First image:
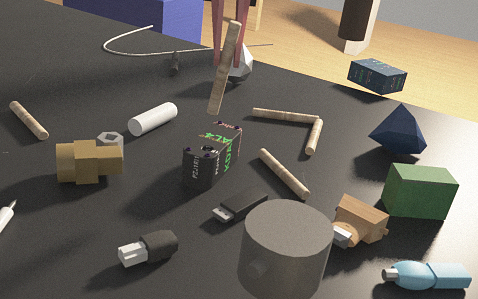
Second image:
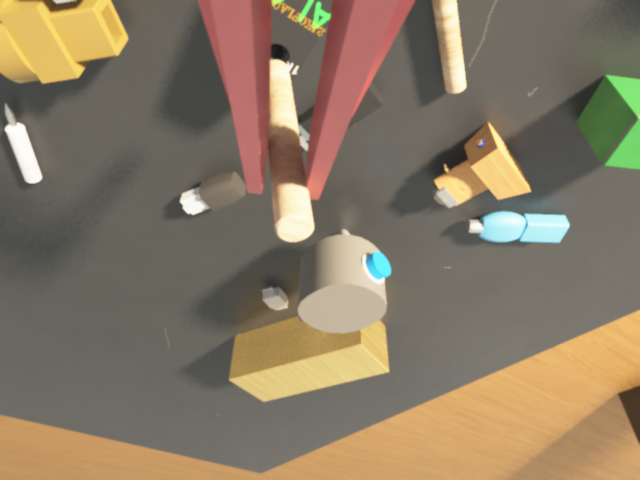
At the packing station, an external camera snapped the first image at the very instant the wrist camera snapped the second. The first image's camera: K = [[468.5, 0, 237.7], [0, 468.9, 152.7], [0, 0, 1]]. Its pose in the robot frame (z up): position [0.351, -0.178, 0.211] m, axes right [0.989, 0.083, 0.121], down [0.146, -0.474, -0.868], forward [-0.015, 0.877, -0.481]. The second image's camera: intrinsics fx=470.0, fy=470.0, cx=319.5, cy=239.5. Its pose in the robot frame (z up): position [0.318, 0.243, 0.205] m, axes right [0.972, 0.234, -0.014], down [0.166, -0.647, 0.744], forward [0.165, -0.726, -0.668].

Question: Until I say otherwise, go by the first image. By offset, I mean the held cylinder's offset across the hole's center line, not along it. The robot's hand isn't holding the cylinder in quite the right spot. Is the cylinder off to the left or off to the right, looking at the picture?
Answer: It's off to the right.
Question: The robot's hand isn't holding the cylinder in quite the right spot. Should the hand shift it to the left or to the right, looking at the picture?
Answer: It should shift it to the left.
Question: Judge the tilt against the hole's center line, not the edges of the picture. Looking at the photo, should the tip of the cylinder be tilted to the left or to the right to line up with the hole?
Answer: To the right.
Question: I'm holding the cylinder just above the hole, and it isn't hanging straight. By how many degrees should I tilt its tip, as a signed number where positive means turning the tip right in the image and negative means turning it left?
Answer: 7.9°
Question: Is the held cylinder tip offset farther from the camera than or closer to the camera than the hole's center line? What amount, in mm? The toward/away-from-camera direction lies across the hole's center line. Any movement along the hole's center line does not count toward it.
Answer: Farther, 8 mm
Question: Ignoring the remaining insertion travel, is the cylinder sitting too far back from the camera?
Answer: Yes.
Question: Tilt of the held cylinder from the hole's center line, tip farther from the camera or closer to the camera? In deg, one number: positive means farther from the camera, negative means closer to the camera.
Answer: -1.0
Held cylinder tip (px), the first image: (212, 113)
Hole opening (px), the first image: (207, 148)
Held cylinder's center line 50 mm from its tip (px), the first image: (227, 53)
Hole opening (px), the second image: (276, 56)
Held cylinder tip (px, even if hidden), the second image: (275, 72)
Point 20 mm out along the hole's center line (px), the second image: (272, 82)
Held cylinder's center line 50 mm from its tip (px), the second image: (286, 166)
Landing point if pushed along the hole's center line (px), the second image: (280, 35)
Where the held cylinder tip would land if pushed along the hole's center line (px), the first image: (209, 143)
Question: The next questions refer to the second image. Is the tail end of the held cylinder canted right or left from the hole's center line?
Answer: Right
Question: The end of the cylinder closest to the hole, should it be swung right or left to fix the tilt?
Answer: It should be swung right.
